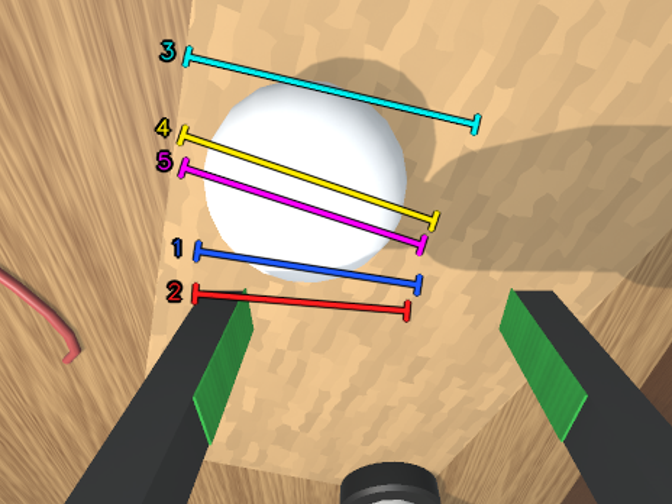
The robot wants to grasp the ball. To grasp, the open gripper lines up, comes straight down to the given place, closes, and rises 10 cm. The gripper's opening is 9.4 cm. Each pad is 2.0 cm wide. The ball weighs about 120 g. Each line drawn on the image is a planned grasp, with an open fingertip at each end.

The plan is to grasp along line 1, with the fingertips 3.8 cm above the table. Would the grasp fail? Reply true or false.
true
